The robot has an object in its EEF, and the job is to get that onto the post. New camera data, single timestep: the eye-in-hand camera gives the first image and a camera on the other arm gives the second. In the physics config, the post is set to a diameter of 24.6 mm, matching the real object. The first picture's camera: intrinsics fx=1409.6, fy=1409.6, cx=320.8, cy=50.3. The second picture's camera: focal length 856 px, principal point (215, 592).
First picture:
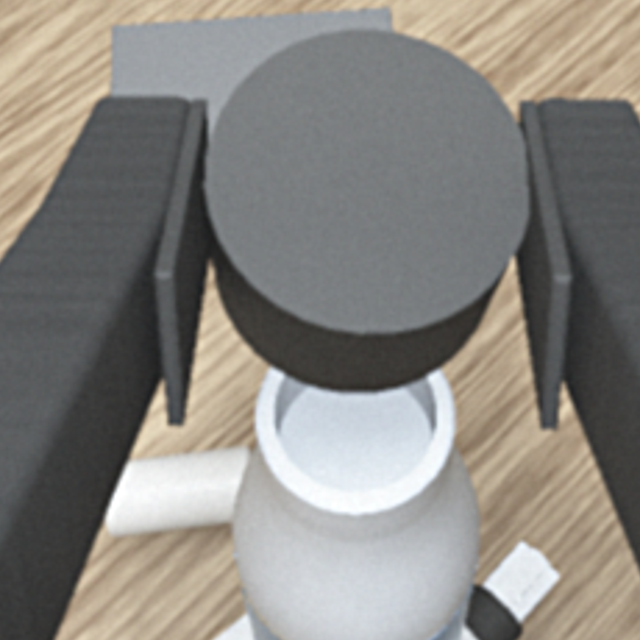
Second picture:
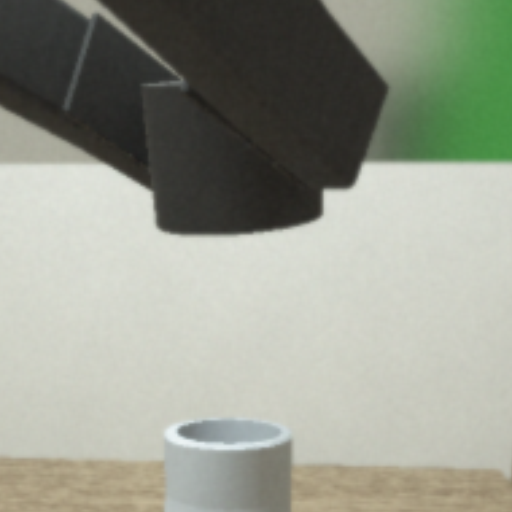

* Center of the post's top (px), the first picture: (355, 411)
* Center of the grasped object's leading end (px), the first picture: (354, 253)
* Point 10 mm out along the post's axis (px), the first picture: (355, 378)
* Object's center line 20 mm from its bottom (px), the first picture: (367, 178)
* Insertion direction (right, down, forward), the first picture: [0.02, 0.59, 0.80]
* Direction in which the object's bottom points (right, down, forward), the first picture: [-0.04, 0.46, 0.89]
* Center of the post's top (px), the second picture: (228, 431)
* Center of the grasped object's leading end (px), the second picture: (239, 219)
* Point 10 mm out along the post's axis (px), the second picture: (228, 377)
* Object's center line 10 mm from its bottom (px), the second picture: (235, 156)
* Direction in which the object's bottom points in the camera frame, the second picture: [0.08, 0.84, 0.53]
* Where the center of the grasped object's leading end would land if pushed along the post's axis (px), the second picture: (237, 429)
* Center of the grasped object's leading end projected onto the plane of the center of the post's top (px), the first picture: (355, 395)
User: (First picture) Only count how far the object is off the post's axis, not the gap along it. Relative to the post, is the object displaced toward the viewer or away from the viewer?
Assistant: Away from the viewer
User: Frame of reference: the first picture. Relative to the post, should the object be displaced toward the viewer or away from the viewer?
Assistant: Toward the viewer
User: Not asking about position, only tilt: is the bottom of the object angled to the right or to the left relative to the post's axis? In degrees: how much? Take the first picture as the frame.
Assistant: Left, 4 degrees
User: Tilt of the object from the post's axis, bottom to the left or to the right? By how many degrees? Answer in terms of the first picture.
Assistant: Left, 4 degrees
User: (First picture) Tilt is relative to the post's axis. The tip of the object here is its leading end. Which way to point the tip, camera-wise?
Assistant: Toward the camera.
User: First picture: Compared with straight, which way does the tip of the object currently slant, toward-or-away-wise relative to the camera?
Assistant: Away from the camera
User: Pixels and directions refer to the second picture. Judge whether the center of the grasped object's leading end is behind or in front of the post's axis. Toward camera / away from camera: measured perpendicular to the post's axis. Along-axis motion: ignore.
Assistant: Behind
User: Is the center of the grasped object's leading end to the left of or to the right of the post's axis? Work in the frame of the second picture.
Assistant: Right
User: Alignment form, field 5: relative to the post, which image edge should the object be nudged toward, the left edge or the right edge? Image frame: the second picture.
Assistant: Left edge
